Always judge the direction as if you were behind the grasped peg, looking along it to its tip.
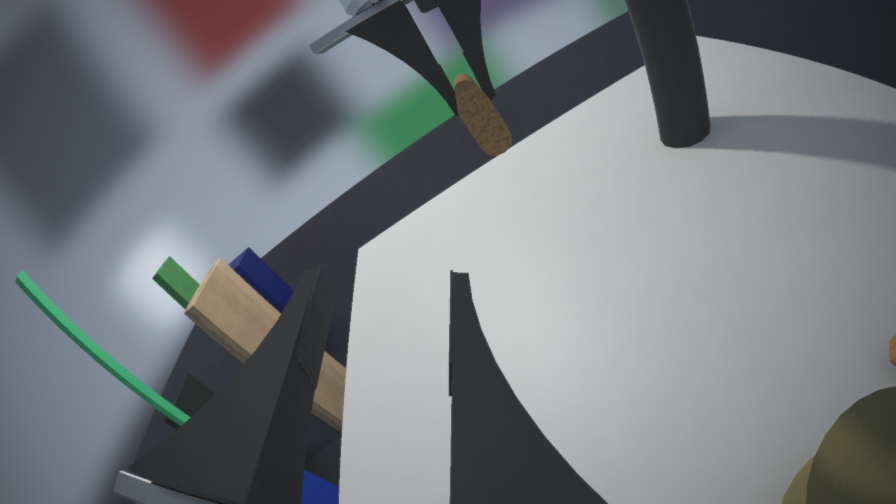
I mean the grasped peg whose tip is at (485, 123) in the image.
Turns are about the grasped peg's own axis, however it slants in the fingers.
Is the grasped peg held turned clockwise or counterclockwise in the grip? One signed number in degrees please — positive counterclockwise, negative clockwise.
-6.5
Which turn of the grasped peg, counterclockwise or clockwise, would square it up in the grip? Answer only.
Counterclockwise
